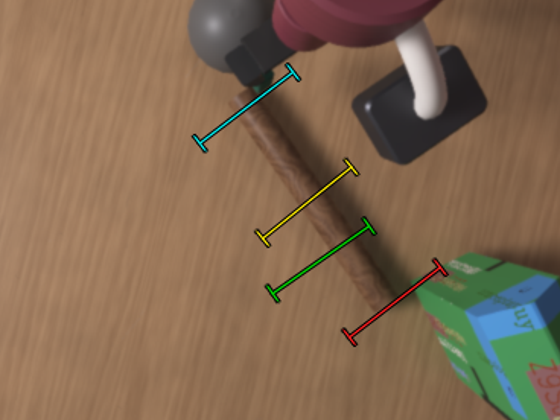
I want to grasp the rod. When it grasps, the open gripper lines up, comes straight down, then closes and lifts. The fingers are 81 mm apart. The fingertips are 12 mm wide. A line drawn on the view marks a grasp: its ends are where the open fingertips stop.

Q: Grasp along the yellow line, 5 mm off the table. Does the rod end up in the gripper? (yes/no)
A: yes
